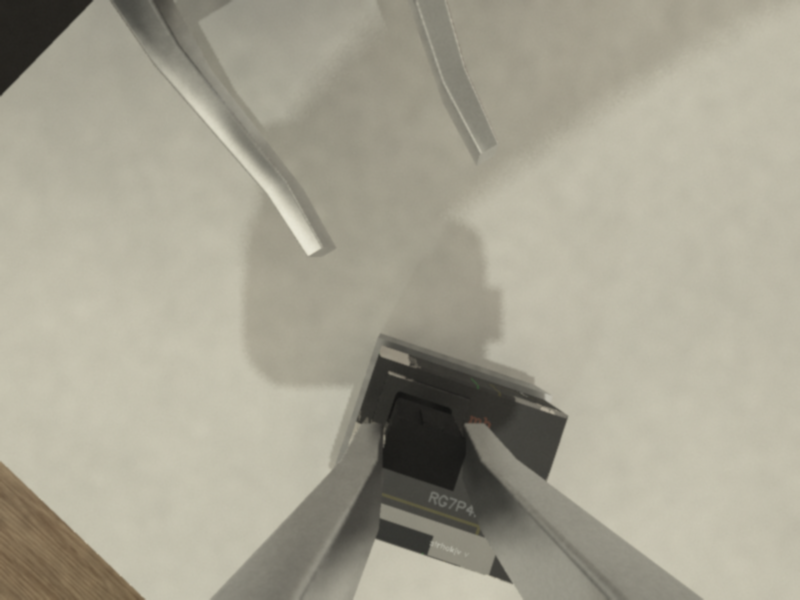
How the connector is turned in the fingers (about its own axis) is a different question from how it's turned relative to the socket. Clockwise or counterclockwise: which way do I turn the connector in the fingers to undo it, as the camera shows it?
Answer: counterclockwise
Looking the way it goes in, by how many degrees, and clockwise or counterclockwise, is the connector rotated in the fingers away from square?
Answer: It's rotated 19° clockwise away from square.
